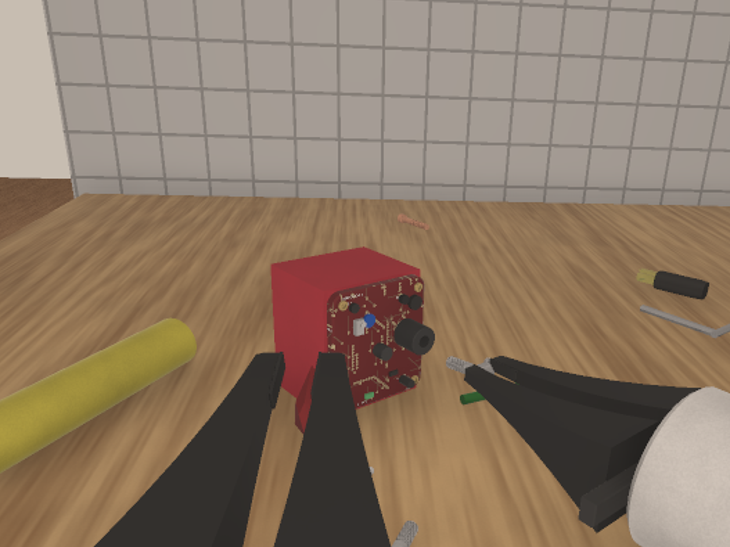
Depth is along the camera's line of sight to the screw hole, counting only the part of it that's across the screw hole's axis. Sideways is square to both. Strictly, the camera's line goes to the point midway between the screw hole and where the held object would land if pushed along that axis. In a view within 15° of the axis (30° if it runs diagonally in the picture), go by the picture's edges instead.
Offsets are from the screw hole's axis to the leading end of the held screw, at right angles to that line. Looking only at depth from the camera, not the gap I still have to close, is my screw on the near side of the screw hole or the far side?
It's on the near side.

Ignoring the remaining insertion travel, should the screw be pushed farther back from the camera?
Yes.

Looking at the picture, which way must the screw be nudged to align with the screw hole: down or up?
Up

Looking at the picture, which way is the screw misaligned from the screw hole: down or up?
Down

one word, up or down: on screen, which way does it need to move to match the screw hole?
up
